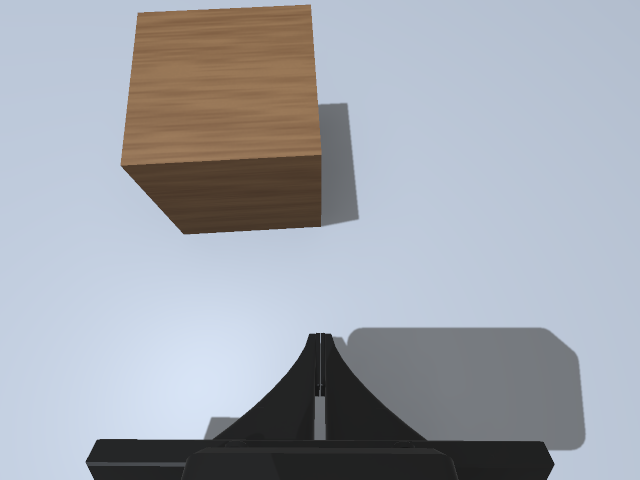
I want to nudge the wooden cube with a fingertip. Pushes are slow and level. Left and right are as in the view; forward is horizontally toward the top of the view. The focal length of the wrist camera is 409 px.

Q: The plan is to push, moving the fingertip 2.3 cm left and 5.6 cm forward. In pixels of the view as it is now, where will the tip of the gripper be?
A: (257, 183)

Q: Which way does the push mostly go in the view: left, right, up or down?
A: up

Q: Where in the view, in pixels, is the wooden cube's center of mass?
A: (240, 132)

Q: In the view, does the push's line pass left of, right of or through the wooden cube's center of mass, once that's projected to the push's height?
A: Through it

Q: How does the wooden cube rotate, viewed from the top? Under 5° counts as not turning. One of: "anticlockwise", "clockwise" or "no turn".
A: no turn

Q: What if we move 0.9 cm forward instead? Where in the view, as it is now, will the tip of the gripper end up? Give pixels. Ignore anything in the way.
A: (320, 310)
